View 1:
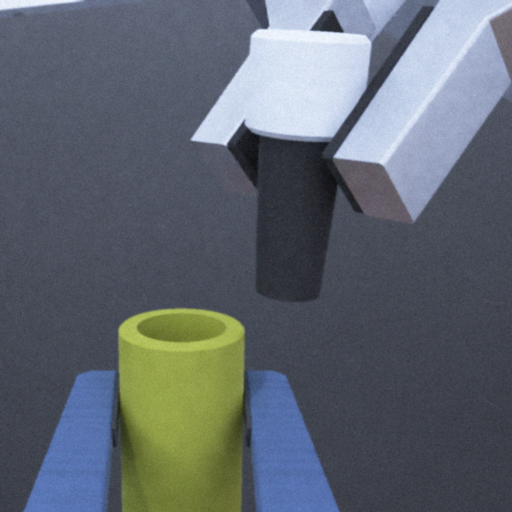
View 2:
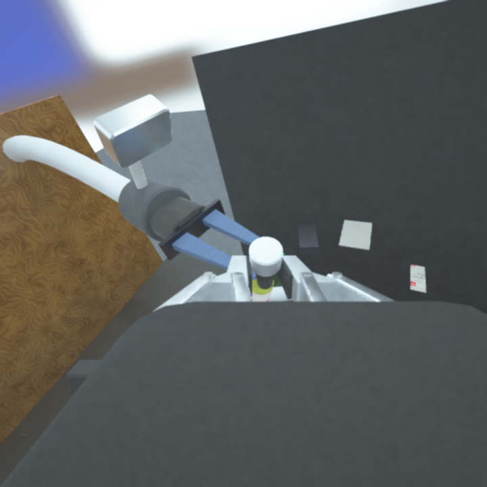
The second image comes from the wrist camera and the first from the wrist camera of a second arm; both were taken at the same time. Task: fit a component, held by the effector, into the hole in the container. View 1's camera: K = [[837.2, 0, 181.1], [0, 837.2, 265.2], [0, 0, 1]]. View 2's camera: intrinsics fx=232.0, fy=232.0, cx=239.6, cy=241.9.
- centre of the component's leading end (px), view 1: (287, 290)
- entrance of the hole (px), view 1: (181, 327)
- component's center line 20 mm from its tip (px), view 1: (297, 183)
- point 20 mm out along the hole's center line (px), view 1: (181, 209)
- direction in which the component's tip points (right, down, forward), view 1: [-0.05, 0.95, 0.31]
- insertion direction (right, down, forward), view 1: [0.00, 0.97, 0.25]
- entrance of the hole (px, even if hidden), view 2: (265, 255)
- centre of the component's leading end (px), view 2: (264, 282)
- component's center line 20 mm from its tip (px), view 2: (265, 269)
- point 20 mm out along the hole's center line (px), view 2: (267, 241)
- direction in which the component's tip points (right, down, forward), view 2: [0.08, 0.56, 0.83]
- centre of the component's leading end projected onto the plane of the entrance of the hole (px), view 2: (264, 283)
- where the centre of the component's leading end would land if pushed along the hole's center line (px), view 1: (287, 301)
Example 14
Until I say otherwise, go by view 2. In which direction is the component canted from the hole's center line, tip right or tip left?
right
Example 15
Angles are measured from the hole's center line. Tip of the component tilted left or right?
Right
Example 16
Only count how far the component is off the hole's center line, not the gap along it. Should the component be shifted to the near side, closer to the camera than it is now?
No
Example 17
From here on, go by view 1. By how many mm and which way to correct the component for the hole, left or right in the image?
18.4 mm left
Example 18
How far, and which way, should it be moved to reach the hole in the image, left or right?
18.4 mm left
